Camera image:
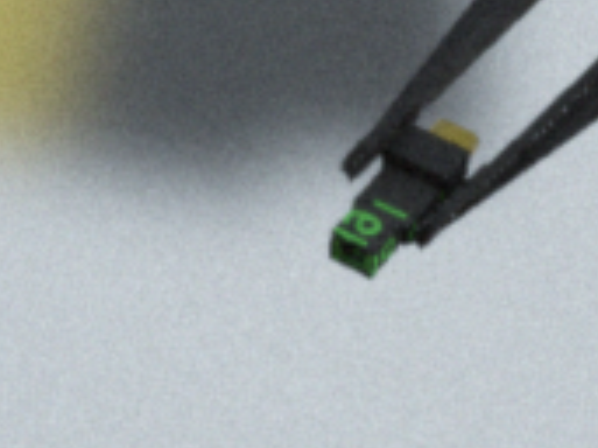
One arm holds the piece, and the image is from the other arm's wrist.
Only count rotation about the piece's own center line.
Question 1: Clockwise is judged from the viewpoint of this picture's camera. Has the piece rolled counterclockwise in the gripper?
yes
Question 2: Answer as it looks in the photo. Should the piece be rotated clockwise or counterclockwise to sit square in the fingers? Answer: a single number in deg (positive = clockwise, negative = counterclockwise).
20
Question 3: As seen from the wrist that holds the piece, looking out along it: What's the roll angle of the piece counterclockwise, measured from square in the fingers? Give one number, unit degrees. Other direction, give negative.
-20
